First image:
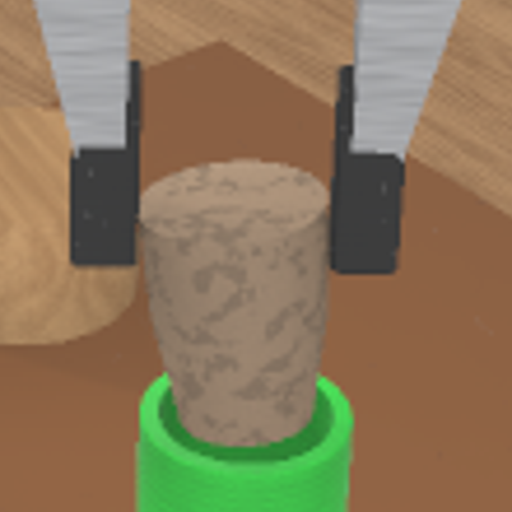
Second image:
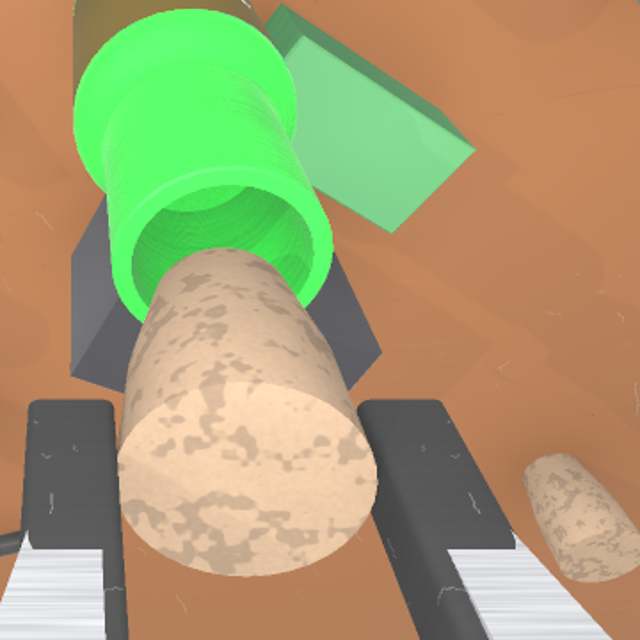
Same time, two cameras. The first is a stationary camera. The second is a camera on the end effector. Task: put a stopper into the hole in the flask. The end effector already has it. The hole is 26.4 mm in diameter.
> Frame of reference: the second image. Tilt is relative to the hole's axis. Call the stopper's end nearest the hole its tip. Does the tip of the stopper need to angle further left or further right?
Further left
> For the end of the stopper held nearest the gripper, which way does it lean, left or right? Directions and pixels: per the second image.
left
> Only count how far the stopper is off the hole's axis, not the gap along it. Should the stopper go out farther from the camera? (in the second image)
No
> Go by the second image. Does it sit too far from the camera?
Yes.
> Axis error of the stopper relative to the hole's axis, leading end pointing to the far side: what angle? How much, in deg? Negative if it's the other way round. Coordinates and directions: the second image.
+7
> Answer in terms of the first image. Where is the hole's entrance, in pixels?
(246, 412)
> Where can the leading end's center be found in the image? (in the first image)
(246, 413)
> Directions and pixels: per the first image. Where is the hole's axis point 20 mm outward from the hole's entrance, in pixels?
(251, 301)
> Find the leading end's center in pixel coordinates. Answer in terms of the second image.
(221, 307)
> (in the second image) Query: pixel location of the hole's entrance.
(222, 263)
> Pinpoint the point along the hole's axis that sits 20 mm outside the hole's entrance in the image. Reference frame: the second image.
(247, 358)
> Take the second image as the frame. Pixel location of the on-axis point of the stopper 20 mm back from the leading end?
(232, 396)
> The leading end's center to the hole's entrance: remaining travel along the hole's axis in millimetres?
3.5 mm
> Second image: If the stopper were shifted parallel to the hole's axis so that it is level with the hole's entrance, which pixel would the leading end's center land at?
(217, 292)
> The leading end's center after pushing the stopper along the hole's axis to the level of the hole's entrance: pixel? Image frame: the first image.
(245, 433)
